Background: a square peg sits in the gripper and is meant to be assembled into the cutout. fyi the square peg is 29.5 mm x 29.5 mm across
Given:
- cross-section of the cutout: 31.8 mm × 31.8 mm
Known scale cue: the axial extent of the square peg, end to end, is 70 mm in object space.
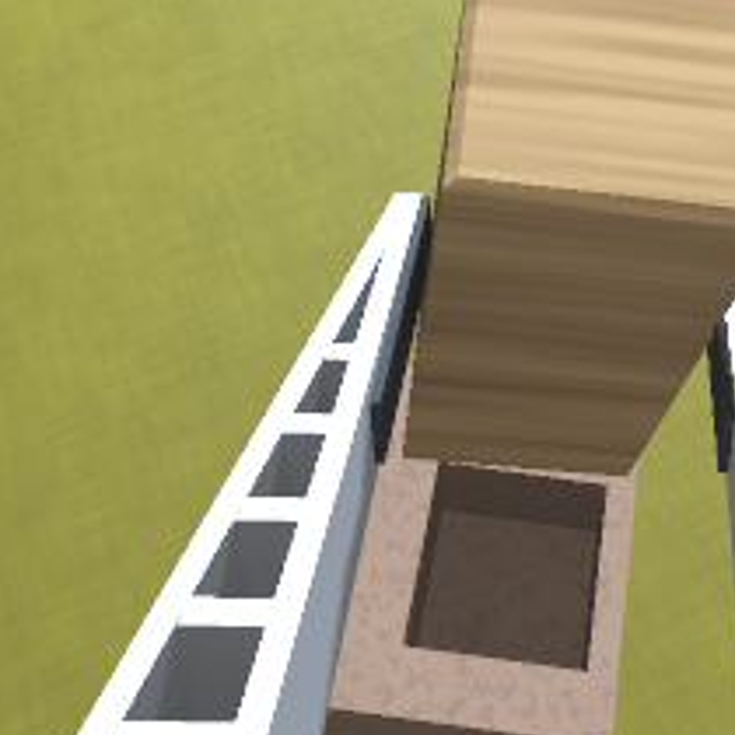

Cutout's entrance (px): [509, 561]
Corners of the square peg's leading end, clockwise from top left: [434, 264], [620, 284], [617, 470], [411, 453]
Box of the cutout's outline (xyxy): [402, 461, 607, 671]
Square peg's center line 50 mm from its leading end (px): [582, 177]
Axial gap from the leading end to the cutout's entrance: 68.2 mm

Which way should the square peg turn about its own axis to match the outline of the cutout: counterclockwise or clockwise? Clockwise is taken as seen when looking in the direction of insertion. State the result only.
Clockwise

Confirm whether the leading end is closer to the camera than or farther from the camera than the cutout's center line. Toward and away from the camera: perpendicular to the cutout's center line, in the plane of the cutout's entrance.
Farther

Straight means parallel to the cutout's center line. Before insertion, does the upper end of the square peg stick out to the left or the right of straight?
right

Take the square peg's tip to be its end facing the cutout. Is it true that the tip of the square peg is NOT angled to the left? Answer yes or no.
no
